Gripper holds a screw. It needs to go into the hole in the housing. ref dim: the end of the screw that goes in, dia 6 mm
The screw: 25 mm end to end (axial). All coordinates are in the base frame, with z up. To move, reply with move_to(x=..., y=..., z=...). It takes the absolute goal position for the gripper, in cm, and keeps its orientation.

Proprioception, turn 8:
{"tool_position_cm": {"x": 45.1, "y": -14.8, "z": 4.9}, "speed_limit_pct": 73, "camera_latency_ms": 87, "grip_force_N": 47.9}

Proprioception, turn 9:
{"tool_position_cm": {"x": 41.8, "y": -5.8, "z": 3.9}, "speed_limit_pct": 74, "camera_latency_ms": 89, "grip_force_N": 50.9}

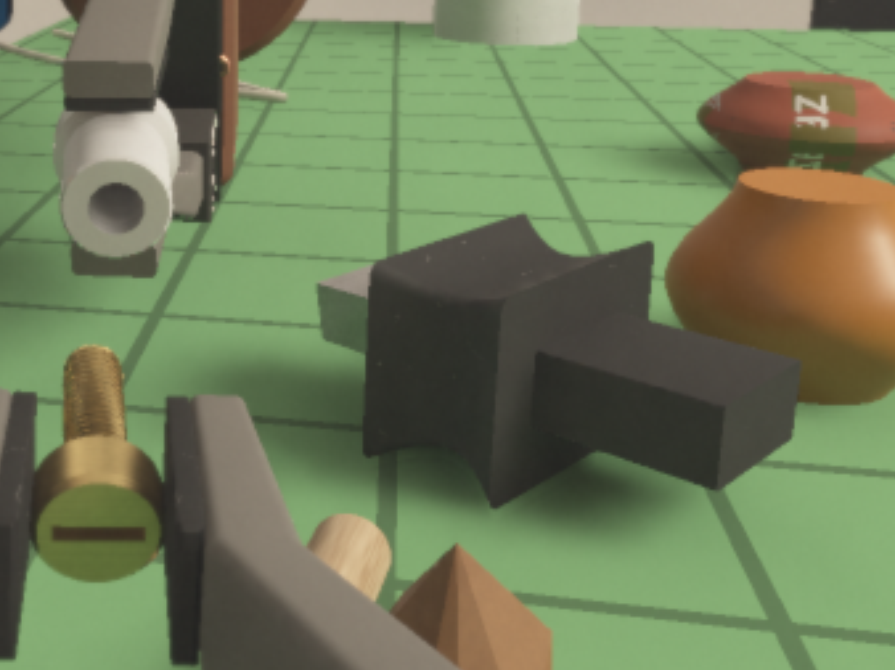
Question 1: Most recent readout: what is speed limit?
74%
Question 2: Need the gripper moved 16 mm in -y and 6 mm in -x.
move_to(x=41.2, y=-7.4, z=3.9)
